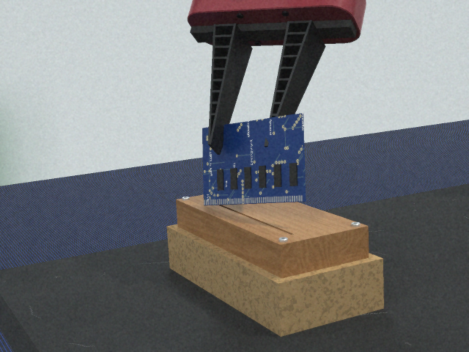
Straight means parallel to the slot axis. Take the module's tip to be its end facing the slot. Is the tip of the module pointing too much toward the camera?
Yes
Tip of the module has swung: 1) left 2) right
1
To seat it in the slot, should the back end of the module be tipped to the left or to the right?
left
